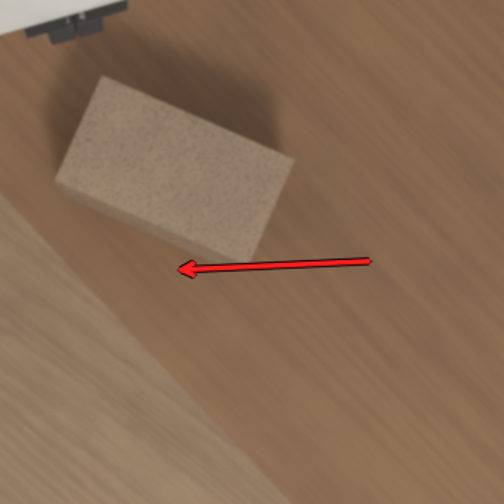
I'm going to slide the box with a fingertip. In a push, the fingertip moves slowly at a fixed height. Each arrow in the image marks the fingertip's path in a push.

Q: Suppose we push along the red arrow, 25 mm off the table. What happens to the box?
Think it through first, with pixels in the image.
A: The push goes from (368, 261) to (181, 269).
In the image, it goes mostly left.
The center of mass is at (173, 177).
The push's line passes below the center of mass.
Pushing left, below the center of mass, turns it clockwise.
Answer: It slides, and turns clockwise by about 35° (seen from above).
